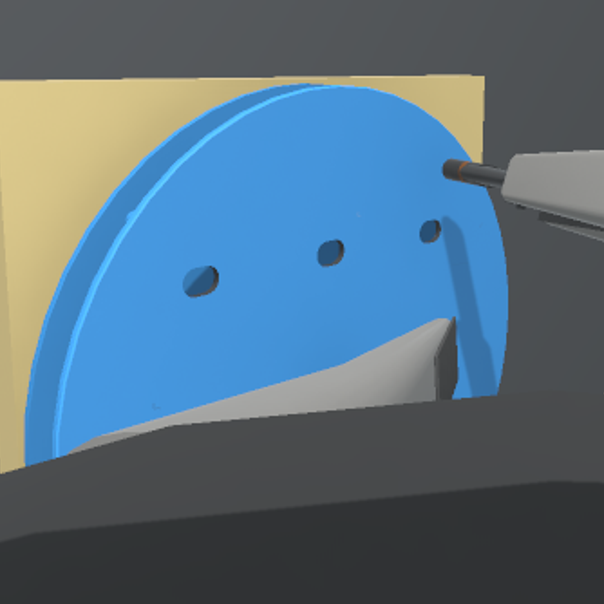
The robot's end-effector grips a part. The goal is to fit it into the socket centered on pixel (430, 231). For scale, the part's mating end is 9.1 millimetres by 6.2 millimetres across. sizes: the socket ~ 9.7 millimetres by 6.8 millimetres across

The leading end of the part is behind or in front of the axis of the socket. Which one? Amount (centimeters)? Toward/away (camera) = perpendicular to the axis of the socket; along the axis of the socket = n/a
in front, 0.2 cm
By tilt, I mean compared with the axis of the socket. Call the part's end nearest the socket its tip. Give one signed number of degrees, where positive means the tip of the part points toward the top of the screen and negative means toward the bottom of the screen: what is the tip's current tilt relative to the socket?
3
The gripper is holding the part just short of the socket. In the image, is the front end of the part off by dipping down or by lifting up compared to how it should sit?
up
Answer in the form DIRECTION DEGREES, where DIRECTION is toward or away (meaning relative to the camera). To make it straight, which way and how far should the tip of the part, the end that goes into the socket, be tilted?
toward 14
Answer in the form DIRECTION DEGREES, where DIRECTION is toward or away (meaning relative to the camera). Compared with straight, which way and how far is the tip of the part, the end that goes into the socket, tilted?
away 14
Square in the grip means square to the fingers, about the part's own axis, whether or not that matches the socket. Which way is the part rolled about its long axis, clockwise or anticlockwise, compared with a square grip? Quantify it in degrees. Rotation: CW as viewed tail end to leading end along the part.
anticlockwise, 13°
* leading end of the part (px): [454, 169]
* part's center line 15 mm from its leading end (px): [486, 175]
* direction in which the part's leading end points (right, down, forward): [-0.59, -0.14, 0.80]
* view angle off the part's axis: 38°
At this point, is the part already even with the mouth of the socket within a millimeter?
no
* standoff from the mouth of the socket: 0.7 cm
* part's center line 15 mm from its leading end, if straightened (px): [495, 175]
